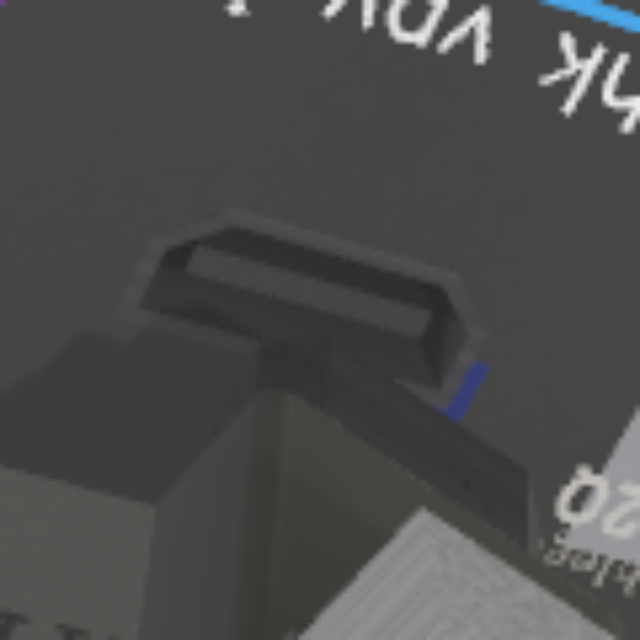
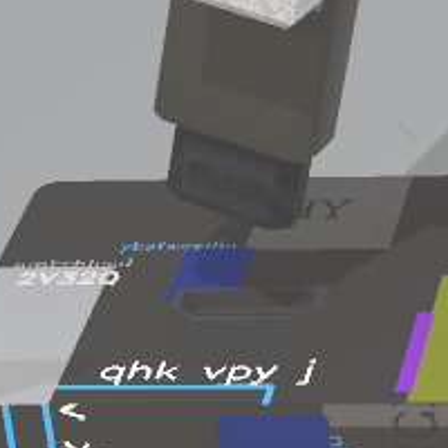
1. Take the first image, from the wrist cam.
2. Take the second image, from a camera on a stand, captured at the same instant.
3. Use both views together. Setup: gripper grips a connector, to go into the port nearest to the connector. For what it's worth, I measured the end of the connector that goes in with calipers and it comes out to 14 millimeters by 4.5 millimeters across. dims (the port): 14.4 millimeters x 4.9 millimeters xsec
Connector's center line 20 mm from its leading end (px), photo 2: [259, 29]
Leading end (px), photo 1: [395, 439]

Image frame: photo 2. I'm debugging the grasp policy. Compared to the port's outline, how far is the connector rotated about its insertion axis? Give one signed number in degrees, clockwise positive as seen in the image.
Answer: 12.2°
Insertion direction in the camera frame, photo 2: [0.11, 0.90, 0.41]
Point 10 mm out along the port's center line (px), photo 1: [367, 438]
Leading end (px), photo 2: [229, 207]
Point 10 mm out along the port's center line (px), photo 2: [235, 218]
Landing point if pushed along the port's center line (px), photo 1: [329, 274]

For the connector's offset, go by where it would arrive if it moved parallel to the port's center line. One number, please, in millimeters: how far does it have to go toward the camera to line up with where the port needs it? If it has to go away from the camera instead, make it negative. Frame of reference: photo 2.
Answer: -1.4 mm

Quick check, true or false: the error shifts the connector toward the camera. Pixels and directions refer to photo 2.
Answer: True
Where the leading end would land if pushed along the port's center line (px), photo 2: [243, 310]
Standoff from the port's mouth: 12.0 mm
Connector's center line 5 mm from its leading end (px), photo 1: [391, 507]
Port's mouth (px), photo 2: [246, 303]
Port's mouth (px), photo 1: [314, 302]

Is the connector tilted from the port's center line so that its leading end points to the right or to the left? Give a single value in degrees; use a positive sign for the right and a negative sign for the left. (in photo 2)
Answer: -15.3

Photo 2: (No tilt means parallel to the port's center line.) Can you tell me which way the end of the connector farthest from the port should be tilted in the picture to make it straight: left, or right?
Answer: Left
